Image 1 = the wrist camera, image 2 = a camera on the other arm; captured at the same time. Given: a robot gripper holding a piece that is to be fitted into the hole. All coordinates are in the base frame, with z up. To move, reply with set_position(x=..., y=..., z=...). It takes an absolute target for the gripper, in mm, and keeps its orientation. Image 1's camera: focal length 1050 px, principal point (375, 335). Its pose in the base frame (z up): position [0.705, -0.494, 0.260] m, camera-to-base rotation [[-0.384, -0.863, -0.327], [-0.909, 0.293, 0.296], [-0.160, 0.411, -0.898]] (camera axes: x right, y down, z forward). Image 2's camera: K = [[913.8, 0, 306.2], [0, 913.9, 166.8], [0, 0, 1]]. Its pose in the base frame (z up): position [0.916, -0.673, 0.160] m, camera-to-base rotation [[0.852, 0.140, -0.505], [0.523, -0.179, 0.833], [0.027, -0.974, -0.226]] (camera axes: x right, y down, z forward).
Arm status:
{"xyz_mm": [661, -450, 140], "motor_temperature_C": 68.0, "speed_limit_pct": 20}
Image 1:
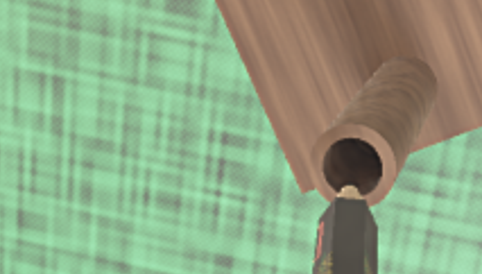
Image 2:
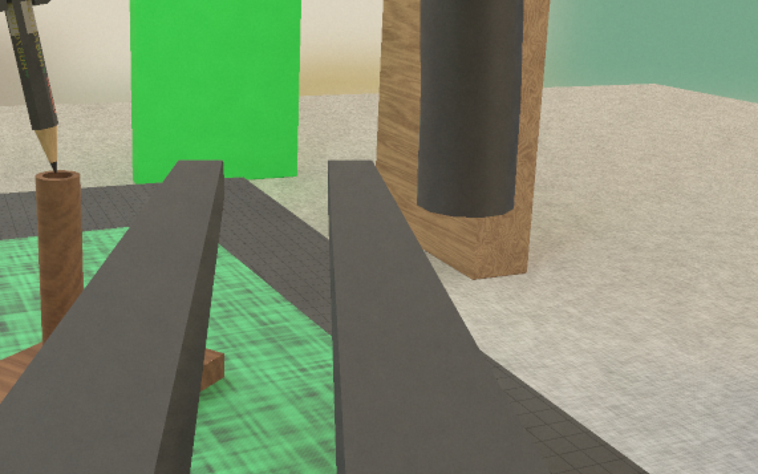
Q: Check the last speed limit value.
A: 20%
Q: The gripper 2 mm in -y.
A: set_position(x=661, y=-452, z=140)
